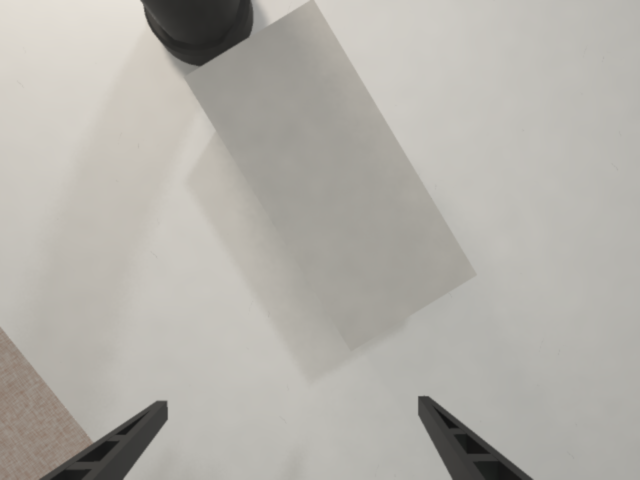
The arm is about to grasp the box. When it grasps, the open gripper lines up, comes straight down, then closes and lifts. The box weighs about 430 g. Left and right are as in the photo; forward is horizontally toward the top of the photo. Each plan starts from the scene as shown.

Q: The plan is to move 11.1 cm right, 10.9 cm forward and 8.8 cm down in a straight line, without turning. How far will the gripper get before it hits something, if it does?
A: About 16.4 cm

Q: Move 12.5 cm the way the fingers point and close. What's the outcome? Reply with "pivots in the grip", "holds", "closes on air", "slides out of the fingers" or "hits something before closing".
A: hits something before closing

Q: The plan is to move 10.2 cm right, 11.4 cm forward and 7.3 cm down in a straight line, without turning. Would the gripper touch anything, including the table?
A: No

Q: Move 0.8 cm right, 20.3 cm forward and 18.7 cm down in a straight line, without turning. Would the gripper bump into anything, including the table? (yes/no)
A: yes
